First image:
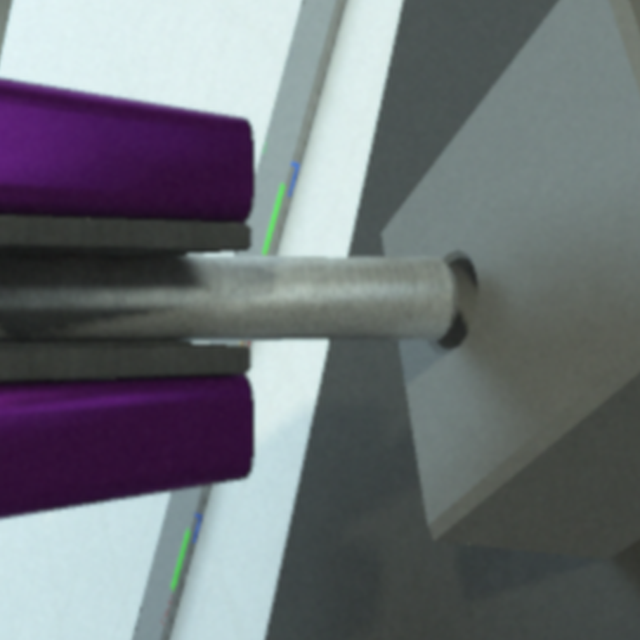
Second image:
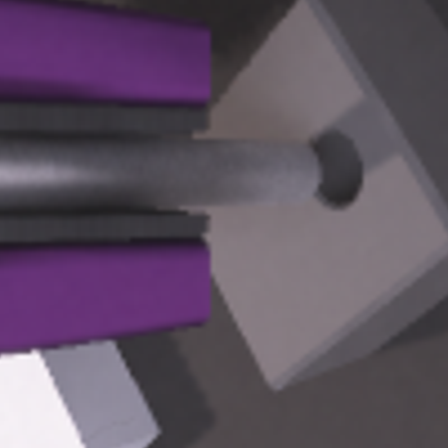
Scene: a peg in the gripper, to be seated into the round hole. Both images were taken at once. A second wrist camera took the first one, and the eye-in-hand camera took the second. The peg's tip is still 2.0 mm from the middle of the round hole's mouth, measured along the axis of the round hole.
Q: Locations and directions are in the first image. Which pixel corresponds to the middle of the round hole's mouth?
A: [449, 302]
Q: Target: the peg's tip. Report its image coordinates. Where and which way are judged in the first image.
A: [445, 298]
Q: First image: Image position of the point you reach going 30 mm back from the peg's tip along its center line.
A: [68, 298]
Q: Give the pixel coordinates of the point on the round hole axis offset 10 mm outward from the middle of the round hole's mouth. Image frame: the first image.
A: [339, 283]
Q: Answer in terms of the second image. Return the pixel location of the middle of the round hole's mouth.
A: [332, 169]
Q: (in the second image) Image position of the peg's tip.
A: [300, 172]
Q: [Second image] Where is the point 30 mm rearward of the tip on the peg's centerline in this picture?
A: [69, 172]
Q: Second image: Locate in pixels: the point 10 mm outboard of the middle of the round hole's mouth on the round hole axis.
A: [261, 184]
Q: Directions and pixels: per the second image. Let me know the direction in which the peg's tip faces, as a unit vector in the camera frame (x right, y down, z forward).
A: [0.74, 0.00, 0.67]
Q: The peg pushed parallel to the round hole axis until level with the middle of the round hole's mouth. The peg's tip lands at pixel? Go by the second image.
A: [314, 169]
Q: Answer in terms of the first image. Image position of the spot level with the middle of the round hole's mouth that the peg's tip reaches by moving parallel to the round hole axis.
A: [466, 302]
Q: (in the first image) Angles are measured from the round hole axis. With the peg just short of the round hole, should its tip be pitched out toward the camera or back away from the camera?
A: Back away from the camera
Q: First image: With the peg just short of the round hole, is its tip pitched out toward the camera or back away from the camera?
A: Out toward the camera
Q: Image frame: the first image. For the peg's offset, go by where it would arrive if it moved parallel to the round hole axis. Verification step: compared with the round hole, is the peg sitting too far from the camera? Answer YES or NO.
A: NO
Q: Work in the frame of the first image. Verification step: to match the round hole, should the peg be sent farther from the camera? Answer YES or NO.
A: YES
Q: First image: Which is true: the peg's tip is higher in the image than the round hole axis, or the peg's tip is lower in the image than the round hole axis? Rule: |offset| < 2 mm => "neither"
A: neither
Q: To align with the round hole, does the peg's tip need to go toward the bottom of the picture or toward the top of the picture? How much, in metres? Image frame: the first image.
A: Down, 0.0003 m
